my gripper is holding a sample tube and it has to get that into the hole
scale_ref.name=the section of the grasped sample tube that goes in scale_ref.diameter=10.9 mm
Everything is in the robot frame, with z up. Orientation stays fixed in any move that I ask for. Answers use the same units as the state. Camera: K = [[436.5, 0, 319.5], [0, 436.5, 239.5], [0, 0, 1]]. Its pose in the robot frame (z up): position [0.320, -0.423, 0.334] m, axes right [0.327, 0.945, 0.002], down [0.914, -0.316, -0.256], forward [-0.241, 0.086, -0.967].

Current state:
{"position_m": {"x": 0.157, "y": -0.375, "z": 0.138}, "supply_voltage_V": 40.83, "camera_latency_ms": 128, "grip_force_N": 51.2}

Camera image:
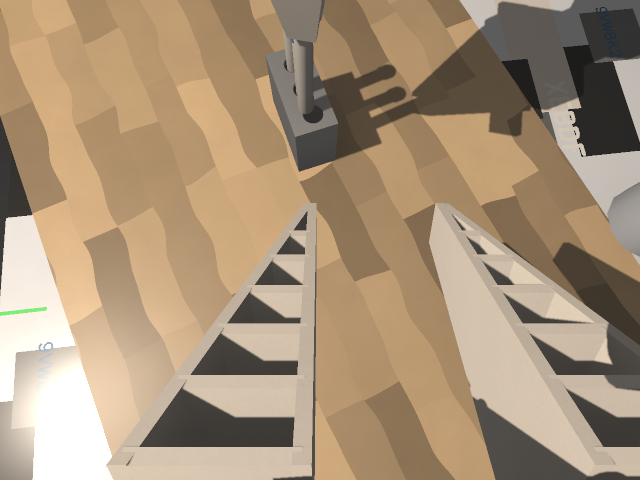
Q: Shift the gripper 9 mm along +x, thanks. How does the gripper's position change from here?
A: {"x": 0.009, "y": 0.000, "z": 0.000}
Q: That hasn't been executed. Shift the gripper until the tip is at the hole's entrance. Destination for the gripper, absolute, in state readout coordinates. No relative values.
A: {"x": 0.161, "y": -0.371, "z": 0.135}
